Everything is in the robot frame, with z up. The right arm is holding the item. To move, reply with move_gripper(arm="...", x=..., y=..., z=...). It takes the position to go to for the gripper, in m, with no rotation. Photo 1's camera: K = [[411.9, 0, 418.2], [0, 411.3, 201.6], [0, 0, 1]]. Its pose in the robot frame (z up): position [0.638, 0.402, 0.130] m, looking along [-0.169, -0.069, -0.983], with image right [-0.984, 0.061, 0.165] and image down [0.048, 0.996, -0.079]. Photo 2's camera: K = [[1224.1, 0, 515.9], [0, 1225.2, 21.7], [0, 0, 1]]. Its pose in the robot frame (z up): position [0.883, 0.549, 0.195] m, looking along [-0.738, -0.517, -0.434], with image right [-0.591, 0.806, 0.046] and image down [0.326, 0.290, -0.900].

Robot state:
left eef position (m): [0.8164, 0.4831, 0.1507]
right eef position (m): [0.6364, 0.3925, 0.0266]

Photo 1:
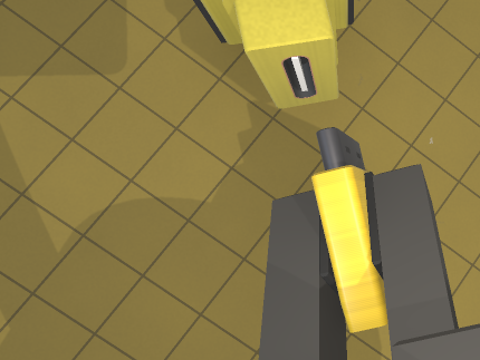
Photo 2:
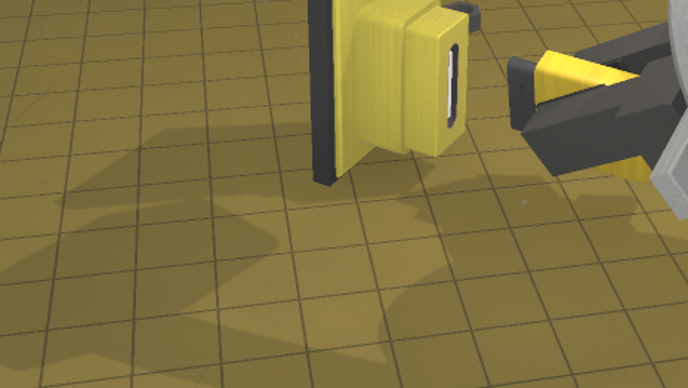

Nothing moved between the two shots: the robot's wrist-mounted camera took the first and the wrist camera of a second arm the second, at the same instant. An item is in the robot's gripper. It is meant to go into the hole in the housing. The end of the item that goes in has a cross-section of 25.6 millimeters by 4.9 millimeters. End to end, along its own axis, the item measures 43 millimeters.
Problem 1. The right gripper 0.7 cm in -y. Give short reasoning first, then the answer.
Now at [0.6364, 0.3925, 0.0266]
Move by [0.0000, -0.0070, 0.0000]
x: 0.6364 + 0.0000 = 0.6364
y: 0.3925 - 0.0070 = 0.3855
z: 0.0266 + 0.0000 = 0.0266
So: move_gripper(arm="right", x=0.6364, y=0.3855, z=0.0266)
